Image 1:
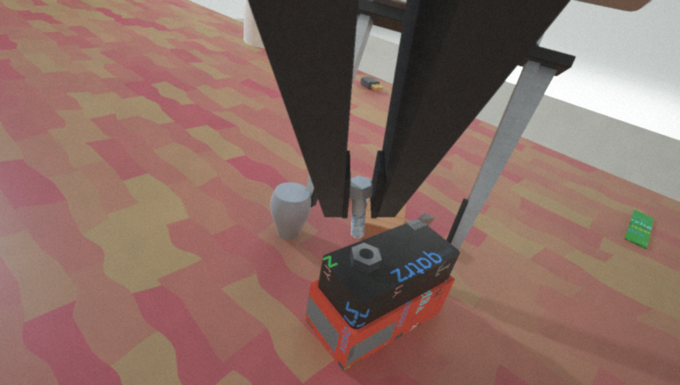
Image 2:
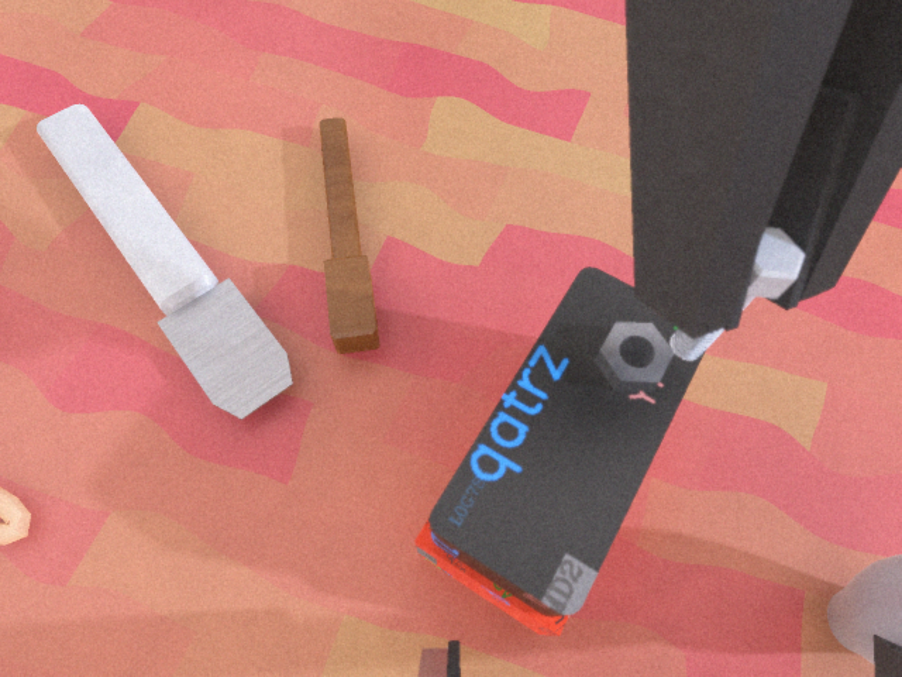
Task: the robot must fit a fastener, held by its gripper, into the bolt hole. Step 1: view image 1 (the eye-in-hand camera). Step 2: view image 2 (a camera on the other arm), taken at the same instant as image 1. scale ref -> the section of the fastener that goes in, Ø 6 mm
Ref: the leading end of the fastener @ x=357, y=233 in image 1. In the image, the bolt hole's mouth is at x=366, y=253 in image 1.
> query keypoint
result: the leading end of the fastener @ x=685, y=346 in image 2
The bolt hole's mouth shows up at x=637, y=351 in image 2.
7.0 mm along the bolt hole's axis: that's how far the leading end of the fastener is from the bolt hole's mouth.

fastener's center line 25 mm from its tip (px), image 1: x=359, y=187
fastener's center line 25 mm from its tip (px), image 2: x=761, y=260
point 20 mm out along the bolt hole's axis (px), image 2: x=672, y=301
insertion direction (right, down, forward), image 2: [-0.02, 0.42, 0.91]
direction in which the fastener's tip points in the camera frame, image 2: [-0.13, 0.52, 0.85]
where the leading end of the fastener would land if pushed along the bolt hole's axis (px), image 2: x=672, y=361
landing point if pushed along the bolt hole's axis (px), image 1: x=354, y=245

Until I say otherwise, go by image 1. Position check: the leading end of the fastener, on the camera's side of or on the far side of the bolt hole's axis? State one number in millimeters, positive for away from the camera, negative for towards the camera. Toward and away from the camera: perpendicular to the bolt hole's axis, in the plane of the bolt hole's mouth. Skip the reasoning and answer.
+3.2

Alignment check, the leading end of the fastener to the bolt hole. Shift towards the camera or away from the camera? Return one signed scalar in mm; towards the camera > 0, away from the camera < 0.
+3.2

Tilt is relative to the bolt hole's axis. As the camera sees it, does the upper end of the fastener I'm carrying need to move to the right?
Yes

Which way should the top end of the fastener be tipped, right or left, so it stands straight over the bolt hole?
It should be tipped right.

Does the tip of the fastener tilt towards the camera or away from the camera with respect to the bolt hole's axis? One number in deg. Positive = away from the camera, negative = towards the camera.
+5.0

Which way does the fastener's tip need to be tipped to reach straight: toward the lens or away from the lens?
Toward the lens, by 5.0°.

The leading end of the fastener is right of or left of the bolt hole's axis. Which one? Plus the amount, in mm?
left, 6.0 mm

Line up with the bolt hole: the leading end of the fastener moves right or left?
right

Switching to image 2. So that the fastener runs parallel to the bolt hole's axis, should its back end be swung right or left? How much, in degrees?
left, 6.4 deg
